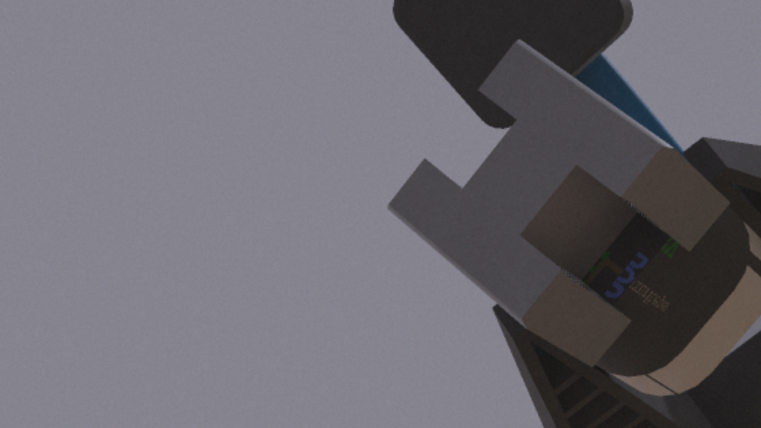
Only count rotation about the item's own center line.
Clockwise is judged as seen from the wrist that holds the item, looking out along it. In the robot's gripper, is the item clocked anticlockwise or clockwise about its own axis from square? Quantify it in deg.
clockwise, 14 degrees
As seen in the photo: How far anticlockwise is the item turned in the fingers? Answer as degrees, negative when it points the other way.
14
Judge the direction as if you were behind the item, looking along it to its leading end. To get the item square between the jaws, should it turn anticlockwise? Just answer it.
yes
